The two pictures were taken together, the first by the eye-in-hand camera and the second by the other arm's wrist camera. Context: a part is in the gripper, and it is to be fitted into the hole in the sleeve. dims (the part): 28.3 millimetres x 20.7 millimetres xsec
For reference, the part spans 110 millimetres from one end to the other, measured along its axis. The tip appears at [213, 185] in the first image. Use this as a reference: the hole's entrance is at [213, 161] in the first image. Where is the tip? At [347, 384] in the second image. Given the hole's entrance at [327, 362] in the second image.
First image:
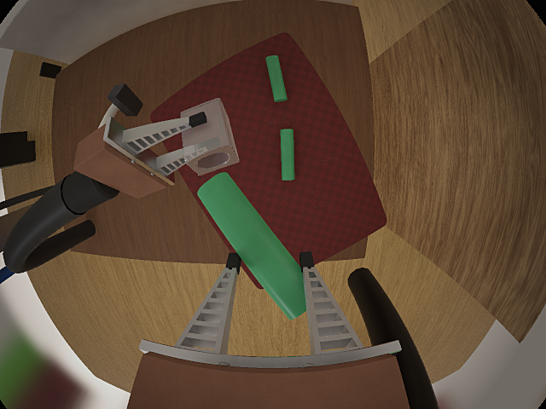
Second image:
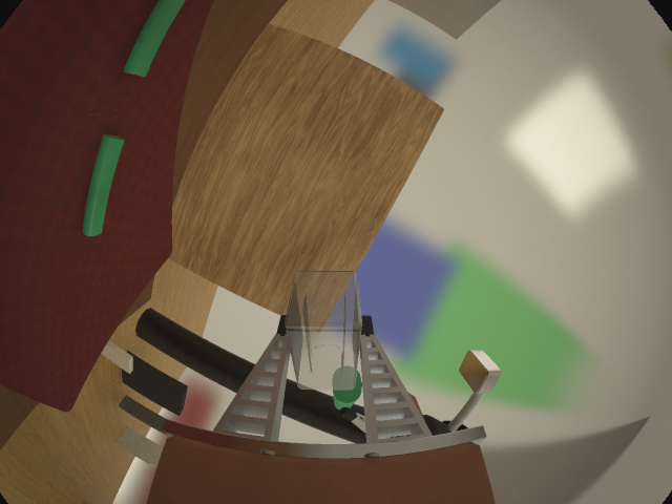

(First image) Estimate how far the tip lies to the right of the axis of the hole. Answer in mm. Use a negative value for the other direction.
-3.9
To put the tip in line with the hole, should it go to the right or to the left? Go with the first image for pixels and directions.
Right
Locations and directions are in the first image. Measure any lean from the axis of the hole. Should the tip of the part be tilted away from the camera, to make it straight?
No
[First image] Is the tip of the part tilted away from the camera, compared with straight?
Yes
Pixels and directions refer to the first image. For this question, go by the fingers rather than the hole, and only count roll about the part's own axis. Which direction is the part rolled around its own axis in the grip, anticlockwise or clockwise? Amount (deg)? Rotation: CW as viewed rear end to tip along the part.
Anticlockwise, 1°
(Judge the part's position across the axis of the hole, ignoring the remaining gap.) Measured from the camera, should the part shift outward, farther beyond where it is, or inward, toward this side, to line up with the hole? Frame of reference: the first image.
Outward
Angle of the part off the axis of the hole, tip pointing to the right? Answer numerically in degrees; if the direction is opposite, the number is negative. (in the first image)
-20
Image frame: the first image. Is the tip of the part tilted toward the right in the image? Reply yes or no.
no
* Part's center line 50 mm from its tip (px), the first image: [251, 238]
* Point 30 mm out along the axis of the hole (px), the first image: [220, 192]
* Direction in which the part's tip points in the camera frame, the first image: [-0.61, -0.77, 0.20]
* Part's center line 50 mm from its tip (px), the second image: [344, 392]
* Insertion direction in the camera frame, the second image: [0.00, -0.85, -0.53]
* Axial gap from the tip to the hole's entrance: 27.8 mm
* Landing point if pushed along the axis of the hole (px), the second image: [348, 362]
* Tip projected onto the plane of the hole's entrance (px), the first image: [207, 154]
